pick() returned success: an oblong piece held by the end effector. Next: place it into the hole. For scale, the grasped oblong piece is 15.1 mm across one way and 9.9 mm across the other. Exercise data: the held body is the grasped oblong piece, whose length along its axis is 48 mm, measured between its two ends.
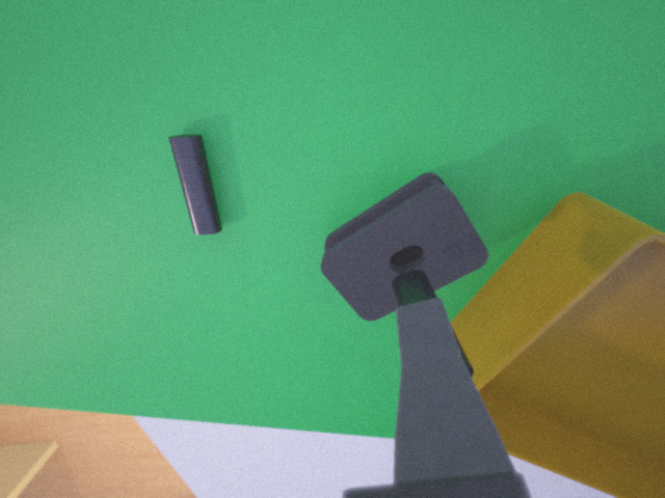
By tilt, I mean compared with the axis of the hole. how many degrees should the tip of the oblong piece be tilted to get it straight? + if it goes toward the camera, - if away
-5°
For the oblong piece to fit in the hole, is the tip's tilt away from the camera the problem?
No
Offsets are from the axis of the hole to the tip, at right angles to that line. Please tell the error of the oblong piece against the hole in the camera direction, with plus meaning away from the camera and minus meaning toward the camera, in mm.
+3 mm
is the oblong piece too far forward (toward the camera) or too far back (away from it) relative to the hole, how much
too far back, 3 mm
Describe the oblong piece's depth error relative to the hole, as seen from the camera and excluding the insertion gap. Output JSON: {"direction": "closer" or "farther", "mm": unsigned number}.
{"direction": "farther", "mm": 3}
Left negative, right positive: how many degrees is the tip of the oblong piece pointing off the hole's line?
-5°
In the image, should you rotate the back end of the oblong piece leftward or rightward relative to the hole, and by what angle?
Leftward, 5°
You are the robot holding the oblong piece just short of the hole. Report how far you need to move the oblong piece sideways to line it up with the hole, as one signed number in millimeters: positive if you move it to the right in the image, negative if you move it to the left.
+2 mm
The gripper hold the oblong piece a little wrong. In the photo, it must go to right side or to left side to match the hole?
Right side
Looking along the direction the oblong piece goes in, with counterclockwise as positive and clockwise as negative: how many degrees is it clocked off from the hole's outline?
-15°
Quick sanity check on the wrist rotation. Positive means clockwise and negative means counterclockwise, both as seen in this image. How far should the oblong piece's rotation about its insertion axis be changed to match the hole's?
-15°
